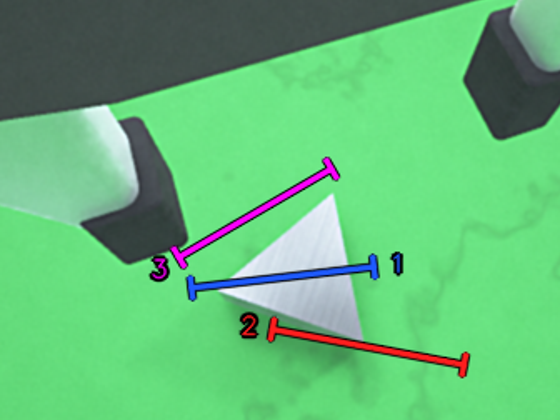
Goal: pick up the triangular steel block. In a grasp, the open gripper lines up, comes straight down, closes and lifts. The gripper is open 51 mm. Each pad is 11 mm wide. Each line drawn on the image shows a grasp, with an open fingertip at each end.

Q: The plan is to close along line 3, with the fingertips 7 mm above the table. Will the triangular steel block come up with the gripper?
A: No.
